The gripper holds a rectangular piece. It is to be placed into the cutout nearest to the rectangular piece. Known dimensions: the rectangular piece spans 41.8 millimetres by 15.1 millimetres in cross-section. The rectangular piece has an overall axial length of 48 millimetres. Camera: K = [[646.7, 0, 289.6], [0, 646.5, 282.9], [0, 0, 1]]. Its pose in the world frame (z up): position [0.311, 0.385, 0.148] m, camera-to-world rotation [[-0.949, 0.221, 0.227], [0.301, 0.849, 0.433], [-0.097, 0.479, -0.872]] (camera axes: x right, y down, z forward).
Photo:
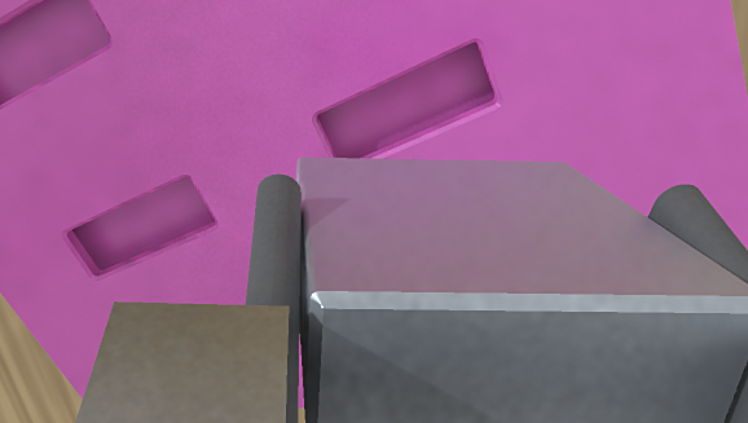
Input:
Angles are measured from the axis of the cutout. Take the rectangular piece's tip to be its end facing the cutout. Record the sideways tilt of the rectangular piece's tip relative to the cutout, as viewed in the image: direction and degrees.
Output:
Left, 6°

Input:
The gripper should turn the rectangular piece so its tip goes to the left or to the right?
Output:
So the tip goes to the right.

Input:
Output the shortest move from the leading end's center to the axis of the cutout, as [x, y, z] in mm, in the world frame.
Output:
[-0.2, 1.5, 0.0]

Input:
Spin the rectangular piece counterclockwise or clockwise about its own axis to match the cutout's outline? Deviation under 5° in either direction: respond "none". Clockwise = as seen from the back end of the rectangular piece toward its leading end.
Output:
counterclockwise

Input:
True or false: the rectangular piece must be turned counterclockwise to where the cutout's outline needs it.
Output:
True

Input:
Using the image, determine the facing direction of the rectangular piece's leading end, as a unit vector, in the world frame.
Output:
[0.12, 0.02, -0.99]

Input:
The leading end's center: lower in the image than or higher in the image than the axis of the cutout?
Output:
higher

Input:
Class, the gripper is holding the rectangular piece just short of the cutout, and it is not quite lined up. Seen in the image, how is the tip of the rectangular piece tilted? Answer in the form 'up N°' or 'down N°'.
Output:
down 3°

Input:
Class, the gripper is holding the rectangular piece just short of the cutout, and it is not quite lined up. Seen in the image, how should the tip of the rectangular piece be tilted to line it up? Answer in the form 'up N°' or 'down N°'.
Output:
up 3°

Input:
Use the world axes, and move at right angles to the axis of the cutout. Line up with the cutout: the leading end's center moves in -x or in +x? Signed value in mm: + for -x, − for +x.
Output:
0.2

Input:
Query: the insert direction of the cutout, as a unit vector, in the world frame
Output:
[0.00, 0.00, -1.00]
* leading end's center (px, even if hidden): (426, 204)
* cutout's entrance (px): (405, 110)
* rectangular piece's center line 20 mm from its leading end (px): (457, 253)
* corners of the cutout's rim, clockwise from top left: (314, 117), (478, 40), (499, 103), (340, 172)
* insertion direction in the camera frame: [0.10, -0.48, 0.87]
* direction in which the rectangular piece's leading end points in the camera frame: [-0.02, -0.43, 0.90]
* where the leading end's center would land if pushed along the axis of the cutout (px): (403, 104)
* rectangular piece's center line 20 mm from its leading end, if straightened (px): (439, 260)
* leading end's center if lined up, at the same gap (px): (429, 212)
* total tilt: 7°
